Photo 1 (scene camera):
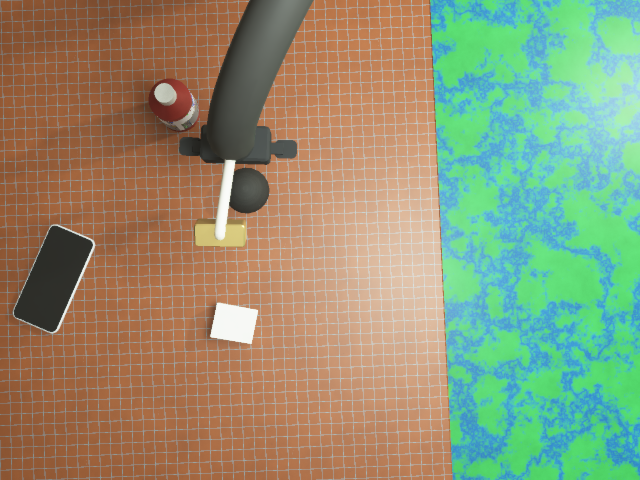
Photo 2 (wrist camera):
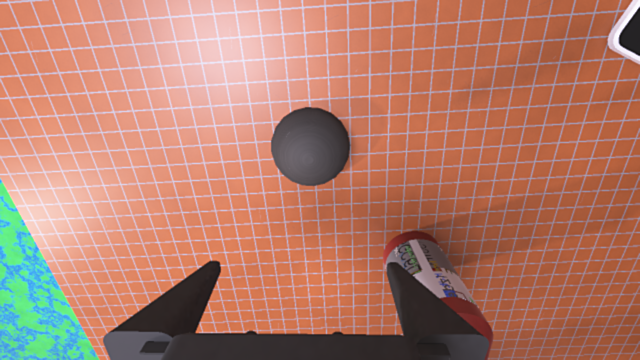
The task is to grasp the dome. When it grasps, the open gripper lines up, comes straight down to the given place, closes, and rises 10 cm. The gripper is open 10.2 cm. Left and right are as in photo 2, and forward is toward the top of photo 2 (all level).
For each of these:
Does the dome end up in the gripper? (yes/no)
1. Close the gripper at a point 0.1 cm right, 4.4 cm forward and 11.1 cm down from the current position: yes
